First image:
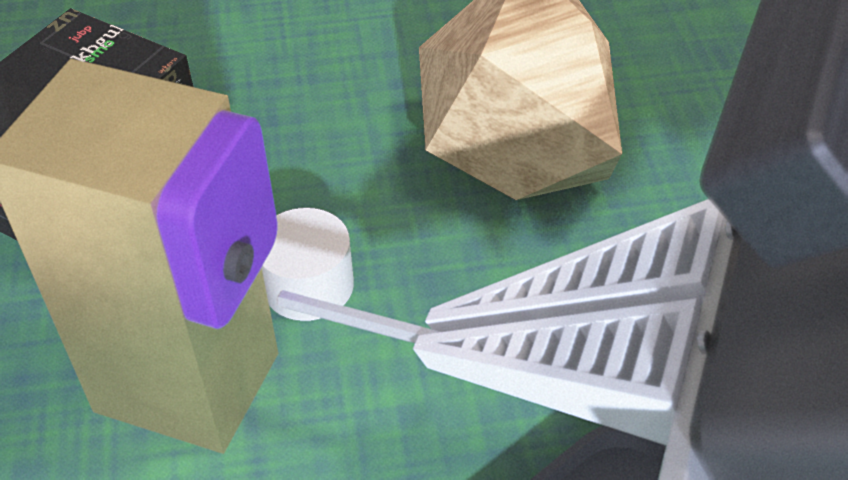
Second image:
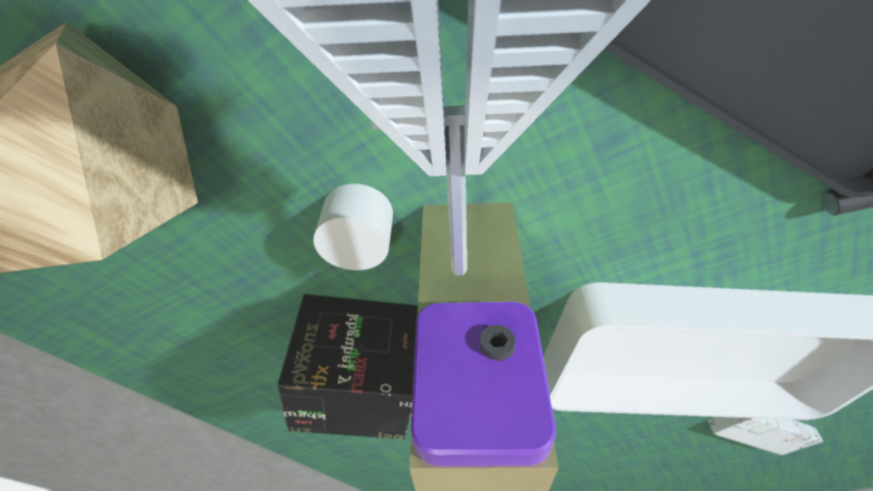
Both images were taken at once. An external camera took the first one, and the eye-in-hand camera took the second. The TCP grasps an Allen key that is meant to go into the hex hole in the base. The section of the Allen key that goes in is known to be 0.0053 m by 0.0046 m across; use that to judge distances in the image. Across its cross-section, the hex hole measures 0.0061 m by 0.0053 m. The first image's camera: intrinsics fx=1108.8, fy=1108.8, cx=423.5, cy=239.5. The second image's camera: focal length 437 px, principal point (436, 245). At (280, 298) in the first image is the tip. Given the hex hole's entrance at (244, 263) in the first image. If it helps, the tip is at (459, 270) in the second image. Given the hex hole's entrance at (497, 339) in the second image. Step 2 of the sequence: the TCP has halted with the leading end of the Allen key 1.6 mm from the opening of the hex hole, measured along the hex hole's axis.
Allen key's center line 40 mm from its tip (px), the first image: (414, 334)
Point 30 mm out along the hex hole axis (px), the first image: (353, 293)
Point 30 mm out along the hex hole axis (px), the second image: (504, 272)
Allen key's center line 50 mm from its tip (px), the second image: (454, 142)
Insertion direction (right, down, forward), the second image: [0.05, 0.71, 0.70]
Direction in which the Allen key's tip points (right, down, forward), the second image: [0.06, 0.71, 0.70]
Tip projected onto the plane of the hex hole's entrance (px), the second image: (459, 274)
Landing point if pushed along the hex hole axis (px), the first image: (274, 296)

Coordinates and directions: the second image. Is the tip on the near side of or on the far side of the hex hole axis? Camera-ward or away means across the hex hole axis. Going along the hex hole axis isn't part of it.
Far side
